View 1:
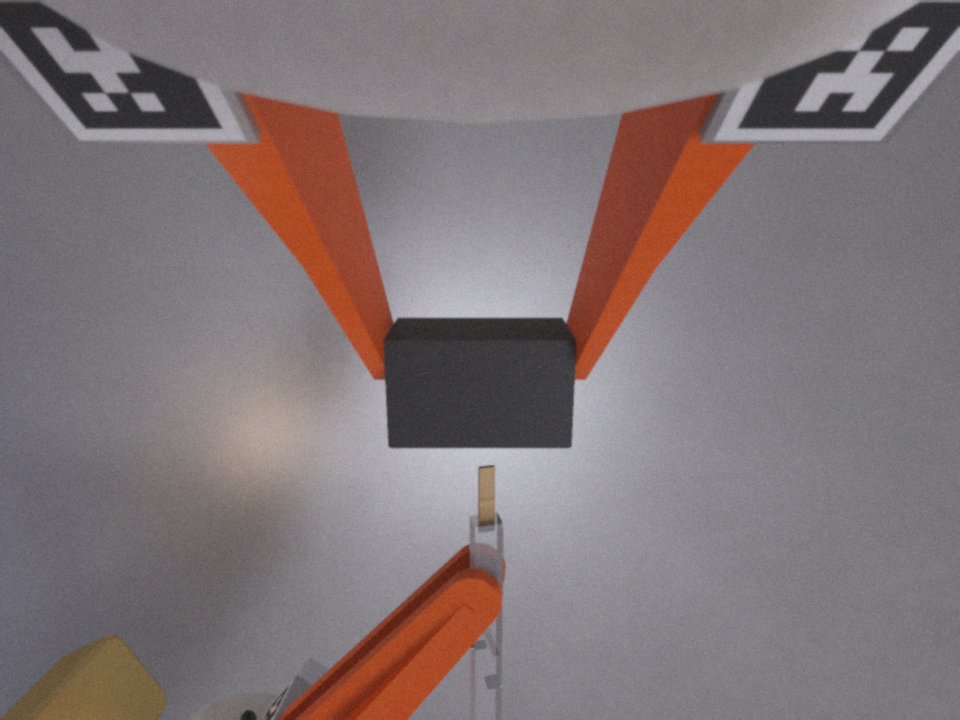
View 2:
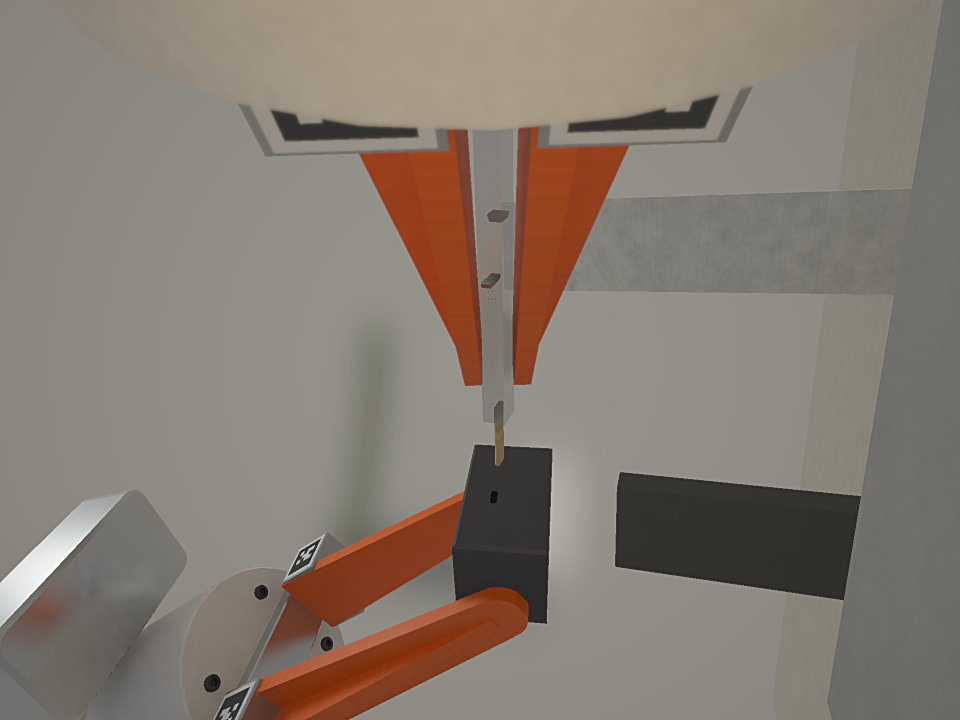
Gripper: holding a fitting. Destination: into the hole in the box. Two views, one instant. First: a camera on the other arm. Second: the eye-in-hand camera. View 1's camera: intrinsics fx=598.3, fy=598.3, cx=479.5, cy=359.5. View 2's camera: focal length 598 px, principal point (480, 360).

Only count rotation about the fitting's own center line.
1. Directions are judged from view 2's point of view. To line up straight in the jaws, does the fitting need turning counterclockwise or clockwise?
counterclockwise
